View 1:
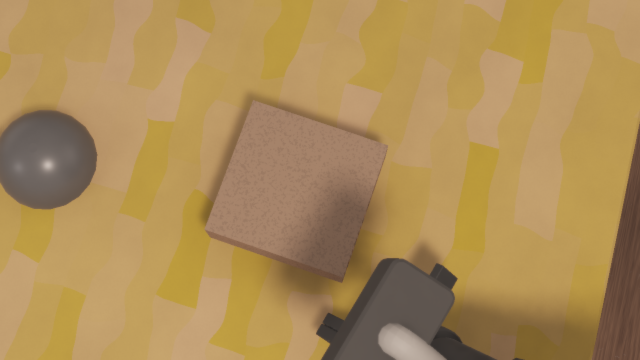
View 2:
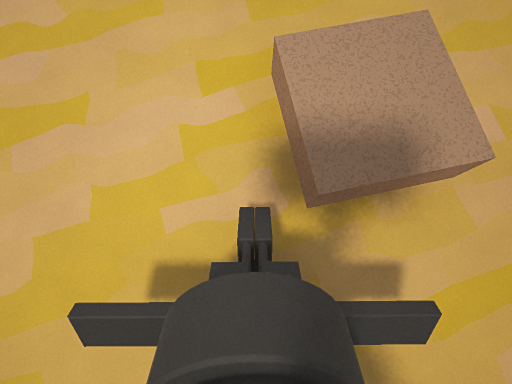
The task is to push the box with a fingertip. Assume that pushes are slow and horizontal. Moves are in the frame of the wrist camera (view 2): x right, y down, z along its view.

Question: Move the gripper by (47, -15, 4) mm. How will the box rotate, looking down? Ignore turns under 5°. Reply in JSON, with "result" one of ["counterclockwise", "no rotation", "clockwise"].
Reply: {"result": "counterclockwise"}

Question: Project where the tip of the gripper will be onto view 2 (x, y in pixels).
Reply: (346, 195)

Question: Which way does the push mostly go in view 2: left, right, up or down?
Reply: right

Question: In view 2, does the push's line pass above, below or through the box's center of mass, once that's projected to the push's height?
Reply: Below it

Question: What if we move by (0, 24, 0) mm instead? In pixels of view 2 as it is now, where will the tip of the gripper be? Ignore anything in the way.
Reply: (254, 273)

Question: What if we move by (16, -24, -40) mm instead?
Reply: (298, 172)
